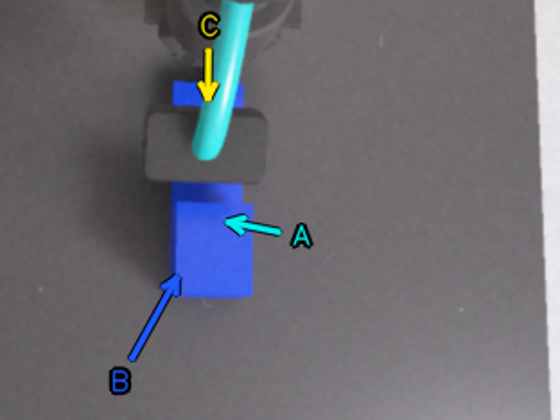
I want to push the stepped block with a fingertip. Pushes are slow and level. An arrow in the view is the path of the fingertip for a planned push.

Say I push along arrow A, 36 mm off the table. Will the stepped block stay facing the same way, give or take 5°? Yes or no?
Yes
